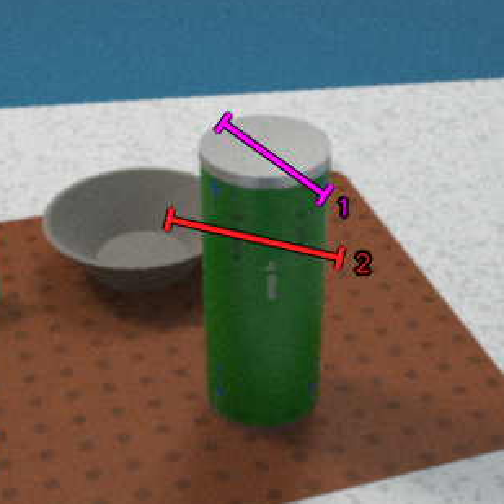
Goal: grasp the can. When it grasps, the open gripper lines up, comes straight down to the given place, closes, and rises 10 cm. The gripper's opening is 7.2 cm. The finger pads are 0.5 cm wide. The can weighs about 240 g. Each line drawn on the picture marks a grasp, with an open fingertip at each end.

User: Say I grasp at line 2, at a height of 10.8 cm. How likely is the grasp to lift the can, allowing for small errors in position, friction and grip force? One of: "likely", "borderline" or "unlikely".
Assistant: unlikely
